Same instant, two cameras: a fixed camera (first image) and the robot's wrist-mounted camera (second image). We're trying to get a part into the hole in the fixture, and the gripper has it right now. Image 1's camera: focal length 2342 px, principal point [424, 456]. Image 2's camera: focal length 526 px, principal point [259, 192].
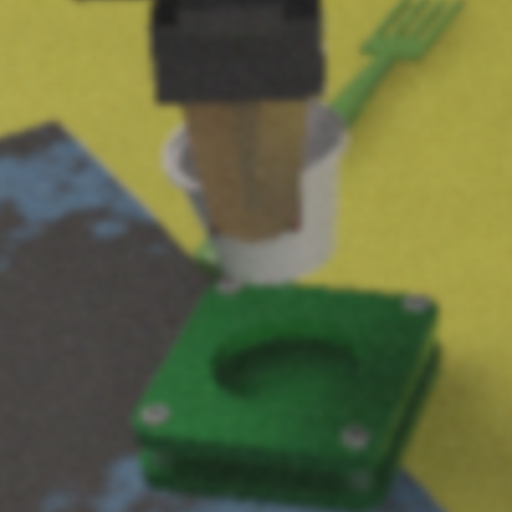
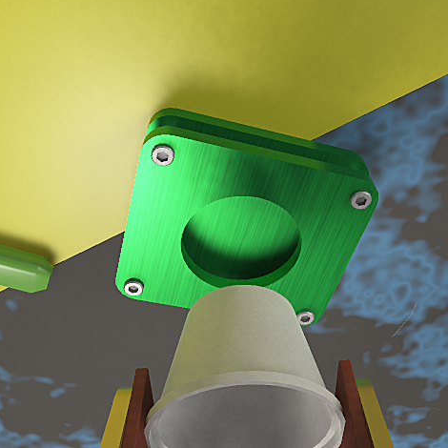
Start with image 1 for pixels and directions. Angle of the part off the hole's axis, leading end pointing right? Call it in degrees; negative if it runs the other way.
+5
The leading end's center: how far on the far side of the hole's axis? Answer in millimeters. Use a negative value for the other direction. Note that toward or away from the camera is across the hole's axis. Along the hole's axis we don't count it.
+0.6
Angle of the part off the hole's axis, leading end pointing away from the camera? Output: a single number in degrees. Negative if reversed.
0
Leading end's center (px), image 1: [277, 251]
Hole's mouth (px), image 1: [285, 361]
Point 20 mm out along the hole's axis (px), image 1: [277, 287]
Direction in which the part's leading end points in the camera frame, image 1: [0.14, 0.78, 0.61]
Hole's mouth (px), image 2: [241, 246]
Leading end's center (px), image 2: [241, 321]
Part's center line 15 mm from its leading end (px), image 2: [243, 378]
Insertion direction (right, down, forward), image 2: [-0.05, -0.55, 0.84]
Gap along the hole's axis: 28.9 mm
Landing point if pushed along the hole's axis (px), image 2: [239, 243]
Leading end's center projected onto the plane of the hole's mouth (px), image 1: [289, 359]
